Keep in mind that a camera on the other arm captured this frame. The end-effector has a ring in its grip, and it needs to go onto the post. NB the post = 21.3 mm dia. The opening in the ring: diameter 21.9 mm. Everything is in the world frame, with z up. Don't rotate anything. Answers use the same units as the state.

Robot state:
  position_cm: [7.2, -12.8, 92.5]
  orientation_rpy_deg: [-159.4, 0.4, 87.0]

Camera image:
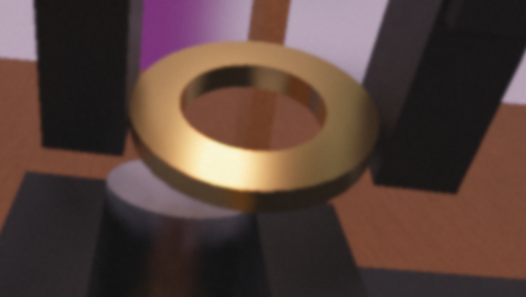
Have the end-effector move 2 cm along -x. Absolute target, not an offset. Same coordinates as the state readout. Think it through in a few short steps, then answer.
Now at [7.2, -12.8, 92.5]
Move by [-2.0, 0.0, 0.0]
x: 7.2 - 2.0 = 5.2
y: -12.8 + 0.0 = -12.8
z: 92.5 + 0.0 = 92.5
Final answer: [5.2, -12.8, 92.5]
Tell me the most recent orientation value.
[-159.4, 0.4, 87.0]
